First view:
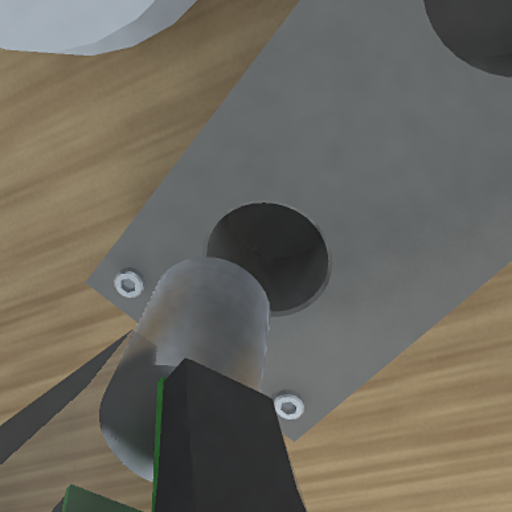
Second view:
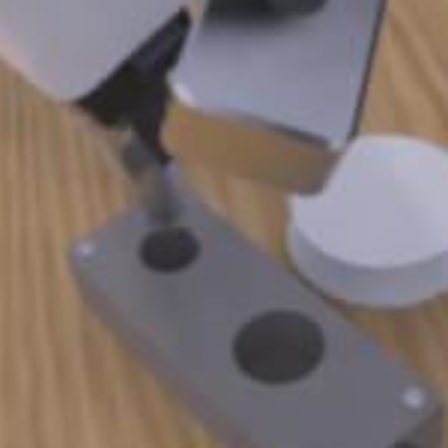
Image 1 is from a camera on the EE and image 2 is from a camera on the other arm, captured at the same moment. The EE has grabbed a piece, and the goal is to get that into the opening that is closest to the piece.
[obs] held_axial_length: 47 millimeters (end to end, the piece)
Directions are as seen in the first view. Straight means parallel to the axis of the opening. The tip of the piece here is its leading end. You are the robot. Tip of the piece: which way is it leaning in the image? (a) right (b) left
b
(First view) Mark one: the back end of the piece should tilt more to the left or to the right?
left
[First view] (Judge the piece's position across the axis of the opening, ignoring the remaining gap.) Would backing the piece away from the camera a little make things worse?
Yes
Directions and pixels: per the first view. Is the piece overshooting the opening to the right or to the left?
left
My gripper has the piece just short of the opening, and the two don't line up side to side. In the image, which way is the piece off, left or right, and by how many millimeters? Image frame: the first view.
Left, 5 mm
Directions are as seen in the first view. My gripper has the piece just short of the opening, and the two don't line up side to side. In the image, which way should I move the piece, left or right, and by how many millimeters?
Right, 5 mm
